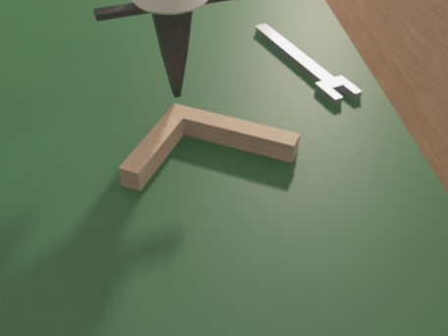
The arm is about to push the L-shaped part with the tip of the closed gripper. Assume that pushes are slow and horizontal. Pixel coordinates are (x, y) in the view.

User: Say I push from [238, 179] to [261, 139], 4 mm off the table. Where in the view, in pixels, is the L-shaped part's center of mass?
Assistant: [200, 138]

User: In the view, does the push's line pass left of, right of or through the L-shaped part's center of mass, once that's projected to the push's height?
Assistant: Right of it

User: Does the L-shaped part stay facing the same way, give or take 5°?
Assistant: No
